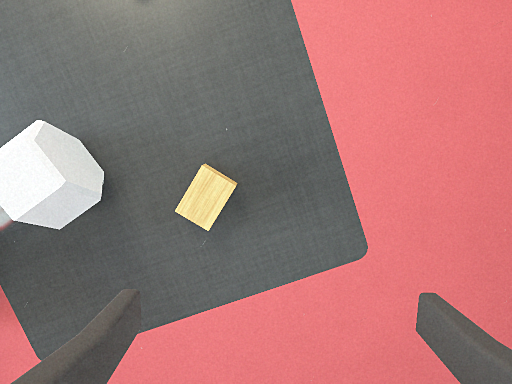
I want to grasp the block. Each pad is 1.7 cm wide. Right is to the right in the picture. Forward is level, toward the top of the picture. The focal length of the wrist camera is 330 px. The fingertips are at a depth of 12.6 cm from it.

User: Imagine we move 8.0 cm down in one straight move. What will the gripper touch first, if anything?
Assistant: Nothing
